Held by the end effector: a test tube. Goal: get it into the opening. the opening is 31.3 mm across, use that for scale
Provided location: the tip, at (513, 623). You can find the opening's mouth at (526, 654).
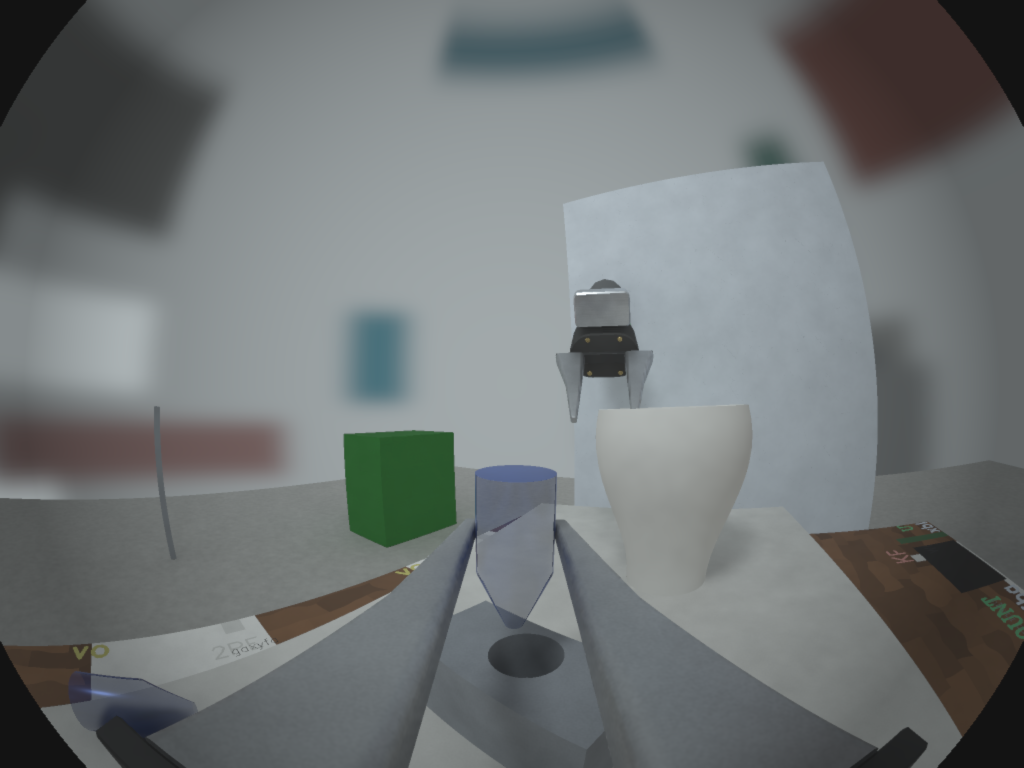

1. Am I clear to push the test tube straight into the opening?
Not yet. Move the test tube 4.8 mm right and 3.5 mm closer to the camera. Then slide it straight in.
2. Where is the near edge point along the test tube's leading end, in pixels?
(513, 629)
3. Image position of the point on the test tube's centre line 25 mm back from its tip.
(514, 572)
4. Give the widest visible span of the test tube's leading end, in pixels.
18
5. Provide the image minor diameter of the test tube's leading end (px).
10
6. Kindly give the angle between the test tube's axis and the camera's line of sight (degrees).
53.5
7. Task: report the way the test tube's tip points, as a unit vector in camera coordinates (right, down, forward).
[-0.01, 1.00, -0.04]
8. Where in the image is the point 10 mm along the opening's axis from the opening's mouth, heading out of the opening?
(526, 636)
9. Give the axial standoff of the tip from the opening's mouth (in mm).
14.1
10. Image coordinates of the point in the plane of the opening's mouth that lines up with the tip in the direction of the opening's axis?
(514, 649)
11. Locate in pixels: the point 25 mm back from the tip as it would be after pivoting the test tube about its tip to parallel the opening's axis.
(513, 571)
